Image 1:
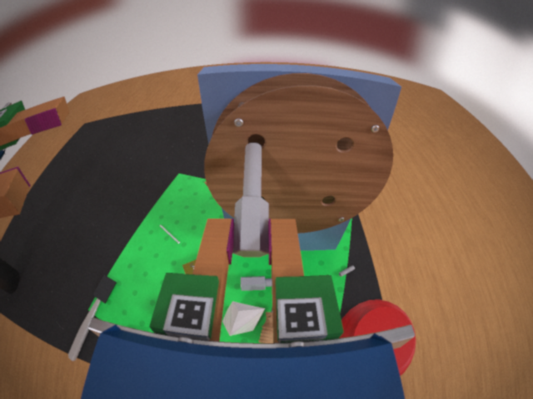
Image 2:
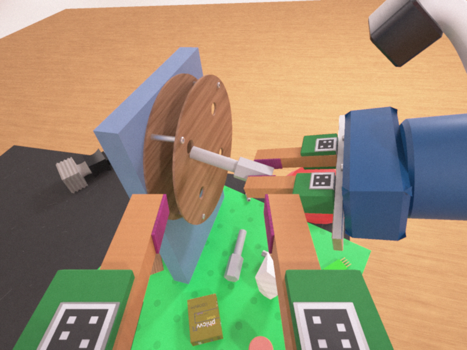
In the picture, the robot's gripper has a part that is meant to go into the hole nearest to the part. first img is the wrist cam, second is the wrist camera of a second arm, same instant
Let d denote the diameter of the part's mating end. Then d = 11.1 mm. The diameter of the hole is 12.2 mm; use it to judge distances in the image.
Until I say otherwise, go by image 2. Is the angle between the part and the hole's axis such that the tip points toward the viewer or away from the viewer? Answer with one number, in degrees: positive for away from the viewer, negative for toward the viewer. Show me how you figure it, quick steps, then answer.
If it were straight, the part would be seen about 66° from end-on
It's seen about 77° from end-on
Its back end leans 77 - 66 = 11° away from the viewer, so its tip points toward the viewer
Answer: -11

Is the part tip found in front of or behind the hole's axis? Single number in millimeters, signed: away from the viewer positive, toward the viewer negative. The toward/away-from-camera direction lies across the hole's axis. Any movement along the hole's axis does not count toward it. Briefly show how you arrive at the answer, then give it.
Image 2: tip at [192, 152], hole at [190, 147]
Image 1: tip at [253, 147], hole at [256, 142]
Let g be the gap along the axis, d the offset away from image 2's camera, and s the offset downward in image 2
s ≈ 3.9 mm
In image 2 it looks 1.9 mm out along the axis: 0.91 g + 0.42 d = 1.9
In image 1 it looks -1.7 mm across the axis (right is positive): 0.78 d - 0.63 s = -1.7
Solving: g = 1.6 mm, d = 1.0 mm
Answer: +1.0

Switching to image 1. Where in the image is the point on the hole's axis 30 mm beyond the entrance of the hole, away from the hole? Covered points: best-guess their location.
[254, 170]

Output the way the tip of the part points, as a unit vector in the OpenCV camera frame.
[0.00, -0.90, 0.43]

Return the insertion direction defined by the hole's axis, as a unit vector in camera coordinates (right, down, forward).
[0.00, -0.76, 0.65]

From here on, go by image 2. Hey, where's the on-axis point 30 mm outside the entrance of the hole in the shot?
[222, 151]

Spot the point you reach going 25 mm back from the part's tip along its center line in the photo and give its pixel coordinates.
[218, 160]

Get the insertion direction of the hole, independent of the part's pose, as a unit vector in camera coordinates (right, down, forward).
[-0.95, -0.14, 0.27]

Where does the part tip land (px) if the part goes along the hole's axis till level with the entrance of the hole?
[190, 151]

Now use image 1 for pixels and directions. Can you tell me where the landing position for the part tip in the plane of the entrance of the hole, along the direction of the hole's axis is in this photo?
[253, 146]

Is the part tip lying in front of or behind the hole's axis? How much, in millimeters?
behind, 3.7 mm

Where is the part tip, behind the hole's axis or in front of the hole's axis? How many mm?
behind, 3.7 mm
